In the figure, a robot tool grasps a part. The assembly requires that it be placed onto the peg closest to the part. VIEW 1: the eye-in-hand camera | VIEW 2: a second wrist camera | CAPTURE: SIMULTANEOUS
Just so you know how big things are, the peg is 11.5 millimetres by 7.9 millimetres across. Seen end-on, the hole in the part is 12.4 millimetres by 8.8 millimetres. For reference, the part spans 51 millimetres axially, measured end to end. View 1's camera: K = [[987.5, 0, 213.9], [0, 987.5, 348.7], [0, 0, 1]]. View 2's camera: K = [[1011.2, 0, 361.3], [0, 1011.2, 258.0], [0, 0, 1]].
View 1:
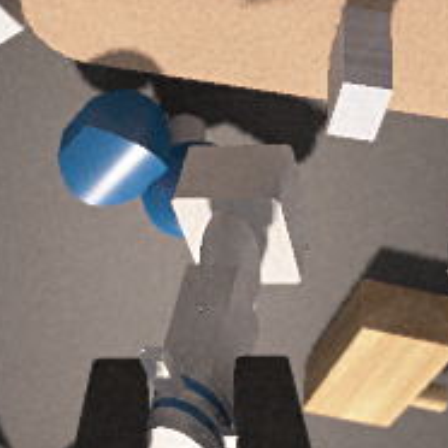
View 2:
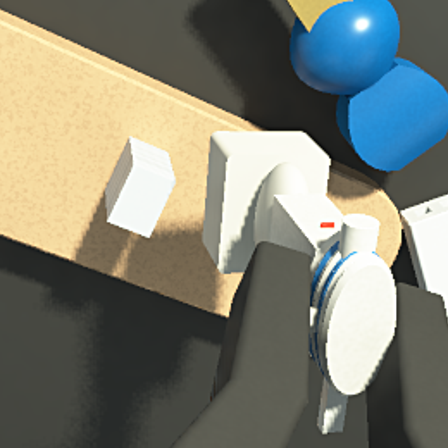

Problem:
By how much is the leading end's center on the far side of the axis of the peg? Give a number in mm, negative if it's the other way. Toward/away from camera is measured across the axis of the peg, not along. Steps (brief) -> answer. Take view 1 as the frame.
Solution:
View 1: leading end at [251, 189], peg at [359, 112]
View 2: leading end at [254, 188], peg at [141, 201]
Let g be the gap along the axis, d the offset away from view 1's camera, and s the offset to the right in view 1
s ≈ -16.9 mm
In view 1 it looks 11.7 mm out along the axis: 0.71 g + 0.71 d + 0.05 s = 11.7
In view 2 it looks 0.5 mm out along the axis: 0.34 g - 0.87 d - 0.35 s = 0.5
Solving: g = 8.2 mm, d = 9.4 mm
Answer: 9.4

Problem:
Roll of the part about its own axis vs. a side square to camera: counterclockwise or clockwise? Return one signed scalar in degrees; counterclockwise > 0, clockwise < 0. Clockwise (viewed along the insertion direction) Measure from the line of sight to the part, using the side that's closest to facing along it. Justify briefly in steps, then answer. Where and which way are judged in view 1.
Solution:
Across its leading end, its midline runs from [202, 189] to [302, 188]
Square to the camera, that would run from [201, 176] to [302, 202]
So it's rolled about 22° counterclockwise
Answer: 22

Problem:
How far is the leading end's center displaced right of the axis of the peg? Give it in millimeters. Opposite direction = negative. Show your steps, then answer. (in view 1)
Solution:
Leading end at [251, 189], peg at [359, 112]
Gap along the axis ≈ 8.4 mm
Pushed straight on, it lands at [254, 151]
Its miss has a component of 102.8 px left
Scale that way ≈ 6.09 px/mm
Offset = 102.8 / 6.09 = 16.9 mm
Answer: -16.9

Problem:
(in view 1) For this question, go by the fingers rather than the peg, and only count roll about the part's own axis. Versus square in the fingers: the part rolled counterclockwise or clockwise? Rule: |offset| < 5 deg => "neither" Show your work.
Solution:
Across its leading end, its midline runs from [202, 189] to [302, 188]
Square in the fingers, that would run from [200, 180] to [303, 198]
So it's rolled about 15° counterclockwise
Answer: counterclockwise

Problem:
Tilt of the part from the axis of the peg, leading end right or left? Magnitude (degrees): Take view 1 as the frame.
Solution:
8 deg right

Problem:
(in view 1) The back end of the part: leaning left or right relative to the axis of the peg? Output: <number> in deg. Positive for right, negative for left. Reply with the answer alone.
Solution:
-8

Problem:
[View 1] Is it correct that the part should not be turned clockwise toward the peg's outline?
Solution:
No
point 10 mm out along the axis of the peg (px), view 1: [358, 159]
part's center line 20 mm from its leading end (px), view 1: [227, 285]
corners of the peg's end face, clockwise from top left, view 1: [343, 82], [393, 90], [373, 141], [326, 133]
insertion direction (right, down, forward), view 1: [0.08, -0.85, 0.52]
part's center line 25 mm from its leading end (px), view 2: [300, 249]
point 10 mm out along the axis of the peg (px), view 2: [144, 222]
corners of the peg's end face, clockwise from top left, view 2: [133, 164], [175, 182], [149, 237], [107, 221]
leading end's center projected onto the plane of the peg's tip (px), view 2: [247, 173]
